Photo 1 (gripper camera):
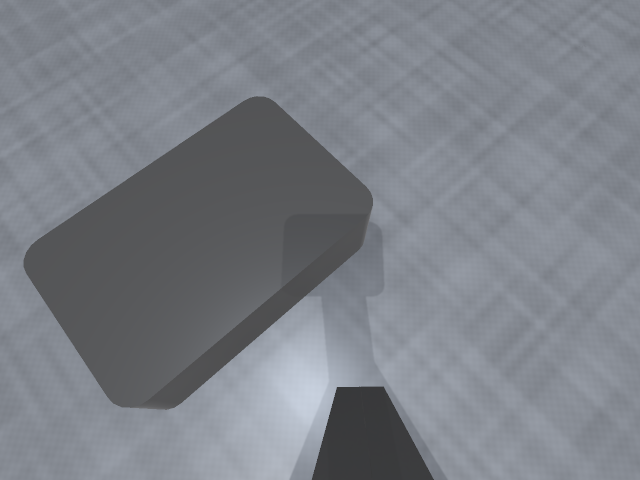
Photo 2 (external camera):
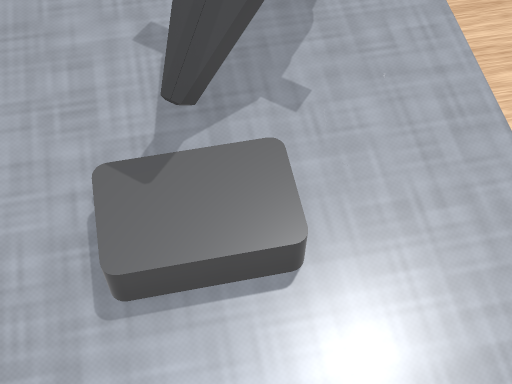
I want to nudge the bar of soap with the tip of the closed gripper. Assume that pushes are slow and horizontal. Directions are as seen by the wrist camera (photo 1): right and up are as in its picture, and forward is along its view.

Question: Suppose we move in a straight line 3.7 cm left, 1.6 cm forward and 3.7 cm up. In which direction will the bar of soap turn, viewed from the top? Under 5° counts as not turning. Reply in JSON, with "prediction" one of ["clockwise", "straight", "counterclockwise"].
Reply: {"prediction": "straight"}

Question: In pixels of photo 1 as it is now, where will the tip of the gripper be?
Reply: (232, 267)

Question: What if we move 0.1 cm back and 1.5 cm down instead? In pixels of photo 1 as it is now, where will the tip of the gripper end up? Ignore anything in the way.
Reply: (359, 464)

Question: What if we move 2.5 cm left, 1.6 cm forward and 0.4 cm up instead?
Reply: (273, 375)
